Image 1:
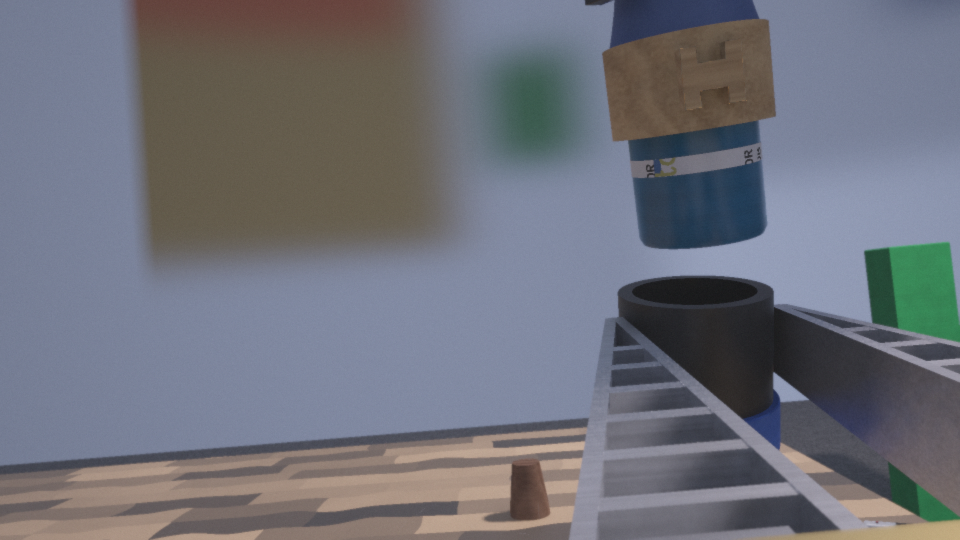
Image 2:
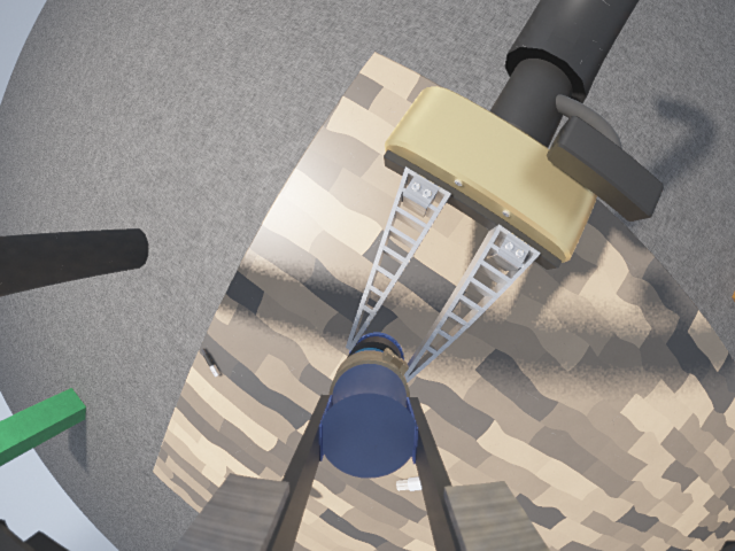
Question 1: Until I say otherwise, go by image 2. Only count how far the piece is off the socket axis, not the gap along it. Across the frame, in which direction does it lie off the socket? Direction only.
left
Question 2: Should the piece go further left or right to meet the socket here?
right
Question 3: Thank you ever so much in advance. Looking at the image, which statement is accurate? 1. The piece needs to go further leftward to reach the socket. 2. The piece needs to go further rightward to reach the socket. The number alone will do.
2
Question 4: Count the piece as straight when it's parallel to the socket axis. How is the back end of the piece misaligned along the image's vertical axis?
Tilted down
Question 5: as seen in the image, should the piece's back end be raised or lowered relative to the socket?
it should be raised.
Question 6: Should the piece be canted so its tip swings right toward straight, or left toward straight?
Right
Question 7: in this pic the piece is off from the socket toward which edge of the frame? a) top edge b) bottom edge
a
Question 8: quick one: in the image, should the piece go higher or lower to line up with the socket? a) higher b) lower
b
